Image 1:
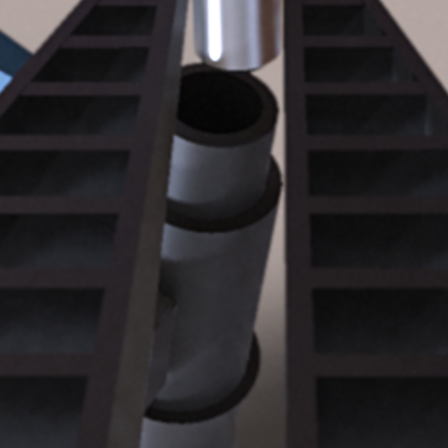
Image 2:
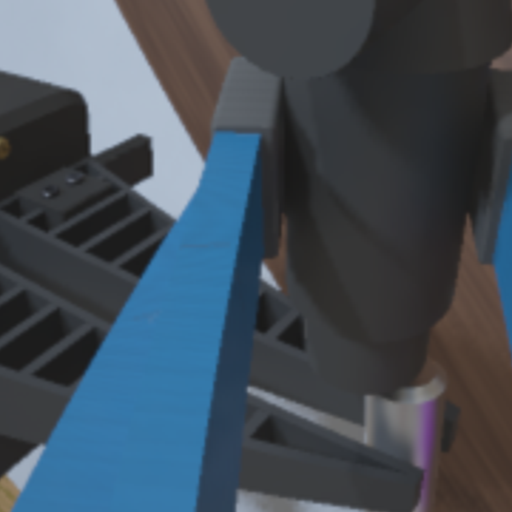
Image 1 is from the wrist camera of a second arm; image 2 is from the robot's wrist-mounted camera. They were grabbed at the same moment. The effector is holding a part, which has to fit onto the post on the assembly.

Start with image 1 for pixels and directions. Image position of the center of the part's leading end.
(215, 101)
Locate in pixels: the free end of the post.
(238, 56)
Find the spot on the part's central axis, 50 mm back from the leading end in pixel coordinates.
(177, 345)
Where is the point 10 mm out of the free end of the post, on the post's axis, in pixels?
(239, 116)
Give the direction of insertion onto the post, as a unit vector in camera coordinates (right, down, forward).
[-0.01, -0.90, -0.44]
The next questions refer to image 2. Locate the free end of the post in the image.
(407, 369)
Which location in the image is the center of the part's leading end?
(366, 349)
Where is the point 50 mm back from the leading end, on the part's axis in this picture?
(390, 27)
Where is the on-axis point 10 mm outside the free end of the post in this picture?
(411, 314)
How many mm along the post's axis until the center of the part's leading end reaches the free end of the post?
3.9 mm
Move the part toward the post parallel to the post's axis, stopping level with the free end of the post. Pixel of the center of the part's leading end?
(365, 370)
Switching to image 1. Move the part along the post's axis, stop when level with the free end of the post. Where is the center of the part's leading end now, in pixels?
(214, 77)
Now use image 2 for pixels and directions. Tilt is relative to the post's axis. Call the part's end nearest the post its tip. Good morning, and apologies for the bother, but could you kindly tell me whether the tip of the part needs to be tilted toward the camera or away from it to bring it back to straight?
Toward
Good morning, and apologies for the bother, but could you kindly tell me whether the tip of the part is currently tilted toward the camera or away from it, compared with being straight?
Away
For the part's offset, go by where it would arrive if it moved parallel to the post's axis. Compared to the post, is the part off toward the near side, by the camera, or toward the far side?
Toward the near side, 0.8 mm.
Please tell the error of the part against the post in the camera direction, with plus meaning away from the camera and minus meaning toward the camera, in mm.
-0.8 mm
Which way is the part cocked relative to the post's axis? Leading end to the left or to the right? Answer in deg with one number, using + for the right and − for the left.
-2
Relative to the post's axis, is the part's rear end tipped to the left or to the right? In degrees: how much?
right, 2 degrees
